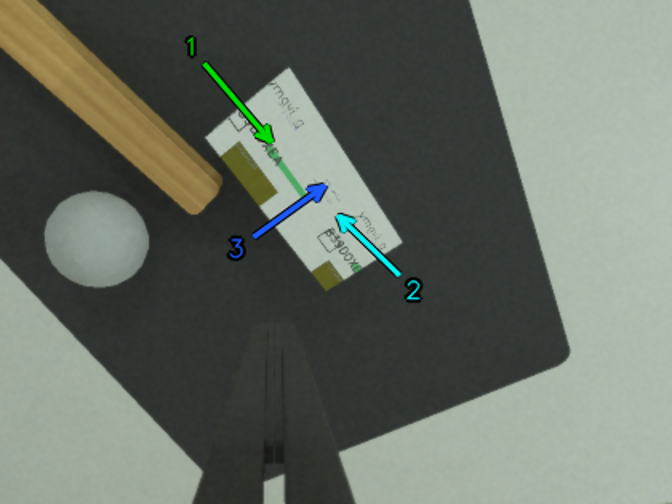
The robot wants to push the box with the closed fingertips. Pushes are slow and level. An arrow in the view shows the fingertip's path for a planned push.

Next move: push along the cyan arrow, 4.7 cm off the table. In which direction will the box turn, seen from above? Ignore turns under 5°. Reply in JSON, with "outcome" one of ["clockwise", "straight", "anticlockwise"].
{"outcome": "straight"}
